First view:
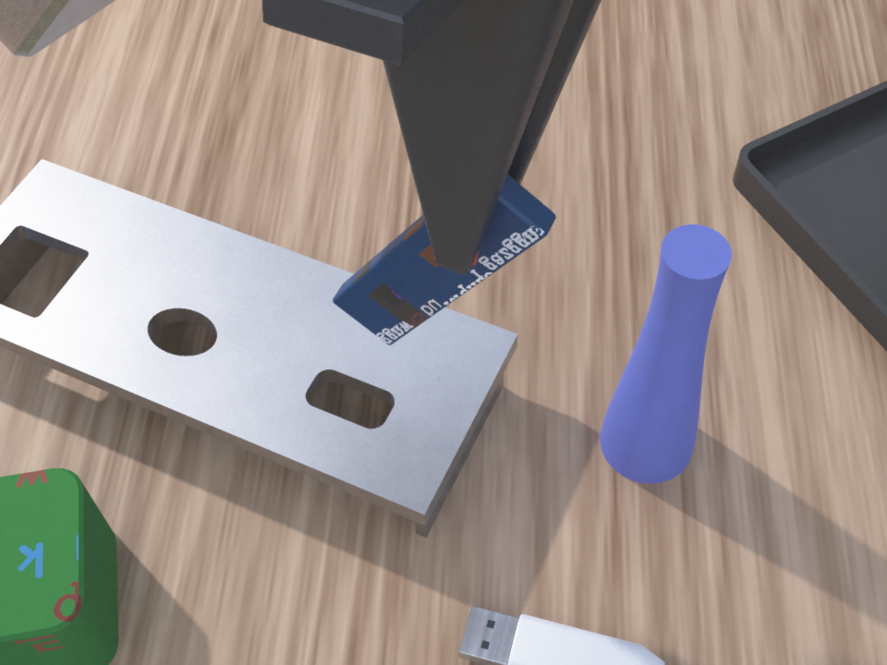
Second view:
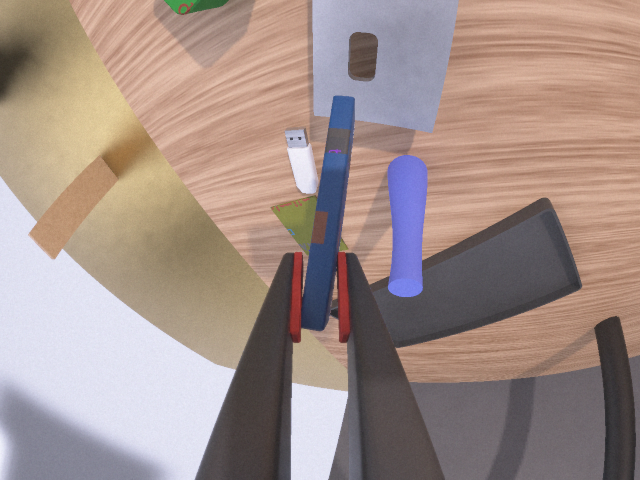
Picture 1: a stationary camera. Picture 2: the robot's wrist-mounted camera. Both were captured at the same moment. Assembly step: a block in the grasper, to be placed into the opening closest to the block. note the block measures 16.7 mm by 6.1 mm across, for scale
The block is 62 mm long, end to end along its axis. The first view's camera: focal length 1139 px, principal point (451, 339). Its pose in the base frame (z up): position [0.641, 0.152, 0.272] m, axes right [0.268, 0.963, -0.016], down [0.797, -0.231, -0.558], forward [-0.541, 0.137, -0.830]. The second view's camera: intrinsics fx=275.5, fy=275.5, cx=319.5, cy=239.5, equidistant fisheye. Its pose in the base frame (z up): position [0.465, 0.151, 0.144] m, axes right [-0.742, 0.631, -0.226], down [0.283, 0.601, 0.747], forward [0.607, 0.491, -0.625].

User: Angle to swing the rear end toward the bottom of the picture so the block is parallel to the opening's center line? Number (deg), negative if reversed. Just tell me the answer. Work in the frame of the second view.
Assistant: -33
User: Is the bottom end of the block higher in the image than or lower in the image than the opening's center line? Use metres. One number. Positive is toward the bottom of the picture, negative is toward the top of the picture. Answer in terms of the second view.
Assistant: 0.0087
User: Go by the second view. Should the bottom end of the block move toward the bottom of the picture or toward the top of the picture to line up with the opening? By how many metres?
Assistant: 0.0087 m up
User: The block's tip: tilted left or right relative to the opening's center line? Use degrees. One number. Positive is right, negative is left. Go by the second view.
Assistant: -3
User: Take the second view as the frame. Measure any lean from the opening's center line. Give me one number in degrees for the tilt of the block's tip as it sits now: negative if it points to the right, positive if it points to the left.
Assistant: +3°
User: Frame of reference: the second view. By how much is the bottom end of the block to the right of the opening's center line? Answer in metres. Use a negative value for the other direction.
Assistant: -0.0006
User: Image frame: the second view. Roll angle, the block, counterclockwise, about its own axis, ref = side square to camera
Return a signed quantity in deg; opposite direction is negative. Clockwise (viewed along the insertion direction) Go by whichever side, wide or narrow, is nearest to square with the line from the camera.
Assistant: 6
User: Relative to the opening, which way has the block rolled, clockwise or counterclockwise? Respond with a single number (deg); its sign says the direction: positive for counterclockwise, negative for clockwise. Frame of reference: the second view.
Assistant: 0
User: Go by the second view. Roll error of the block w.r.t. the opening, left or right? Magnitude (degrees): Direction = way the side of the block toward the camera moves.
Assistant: 0°
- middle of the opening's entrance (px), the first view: (350, 398)
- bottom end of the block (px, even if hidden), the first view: (366, 315)
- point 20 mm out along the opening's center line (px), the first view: (342, 355)
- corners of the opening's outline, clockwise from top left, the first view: (322, 365), (399, 395), (378, 433), (300, 401)
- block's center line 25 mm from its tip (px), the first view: (419, 273)
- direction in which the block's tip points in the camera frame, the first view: [-0.50, 0.32, 0.81]
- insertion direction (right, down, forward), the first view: [0.02, 0.56, 0.83]
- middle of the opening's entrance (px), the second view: (362, 57)
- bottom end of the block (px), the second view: (345, 110)
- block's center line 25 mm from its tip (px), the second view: (334, 186)
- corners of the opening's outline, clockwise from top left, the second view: (349, 31), (378, 34), (374, 82), (347, 79)
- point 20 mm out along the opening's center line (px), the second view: (357, 67)
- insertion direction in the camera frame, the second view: [0.23, -0.75, 0.62]
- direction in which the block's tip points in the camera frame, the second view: [0.14, -0.98, 0.12]
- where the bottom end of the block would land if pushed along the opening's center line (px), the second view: (359, 75)
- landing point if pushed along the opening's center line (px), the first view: (379, 412)
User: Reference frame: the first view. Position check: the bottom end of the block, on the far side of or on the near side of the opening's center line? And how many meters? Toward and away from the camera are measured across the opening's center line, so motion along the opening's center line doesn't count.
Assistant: 0.0054 m to the near side
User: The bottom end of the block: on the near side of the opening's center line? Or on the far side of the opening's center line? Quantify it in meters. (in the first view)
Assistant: 0.0054 m to the near side
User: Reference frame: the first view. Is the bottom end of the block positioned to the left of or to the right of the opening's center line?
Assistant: right
